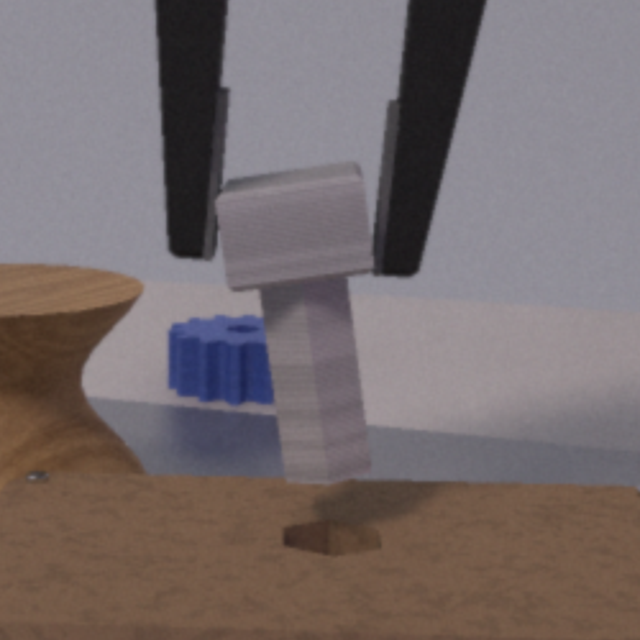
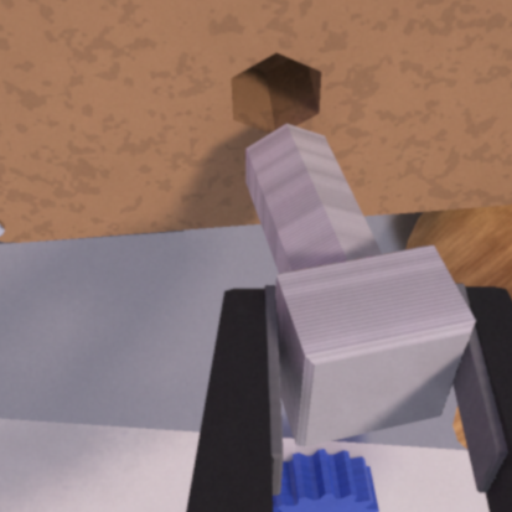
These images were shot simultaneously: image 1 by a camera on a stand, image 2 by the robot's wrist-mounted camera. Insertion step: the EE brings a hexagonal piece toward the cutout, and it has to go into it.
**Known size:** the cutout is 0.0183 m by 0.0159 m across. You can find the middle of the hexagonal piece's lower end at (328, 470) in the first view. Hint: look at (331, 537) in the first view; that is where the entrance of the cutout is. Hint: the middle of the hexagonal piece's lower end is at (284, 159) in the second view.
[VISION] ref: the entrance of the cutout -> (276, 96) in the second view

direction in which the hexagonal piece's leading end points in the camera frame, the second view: [-0.24, -0.71, 0.66]
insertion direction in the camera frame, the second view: [-0.08, -0.73, 0.68]
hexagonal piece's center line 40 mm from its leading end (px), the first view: (297, 233)

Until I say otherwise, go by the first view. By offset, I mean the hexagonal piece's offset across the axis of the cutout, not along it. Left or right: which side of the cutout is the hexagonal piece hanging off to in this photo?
left

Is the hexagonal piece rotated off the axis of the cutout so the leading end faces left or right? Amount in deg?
right, 9°

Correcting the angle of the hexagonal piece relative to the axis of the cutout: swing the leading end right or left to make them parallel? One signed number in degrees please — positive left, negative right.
9
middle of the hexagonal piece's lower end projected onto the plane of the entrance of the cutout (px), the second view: (278, 126)

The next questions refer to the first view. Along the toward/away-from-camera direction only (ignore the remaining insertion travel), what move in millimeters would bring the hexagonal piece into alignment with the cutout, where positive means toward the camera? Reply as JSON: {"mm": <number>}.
{"mm": 7}

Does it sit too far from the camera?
Yes.

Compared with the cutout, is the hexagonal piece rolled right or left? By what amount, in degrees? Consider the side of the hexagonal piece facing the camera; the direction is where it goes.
left, 2°
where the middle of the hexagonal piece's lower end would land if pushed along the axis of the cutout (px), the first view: (327, 523)
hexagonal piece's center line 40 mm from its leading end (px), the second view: (360, 339)
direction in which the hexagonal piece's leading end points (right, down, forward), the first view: [0.16, 0.96, 0.25]
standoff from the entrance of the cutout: 9 mm
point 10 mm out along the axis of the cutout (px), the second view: (282, 131)
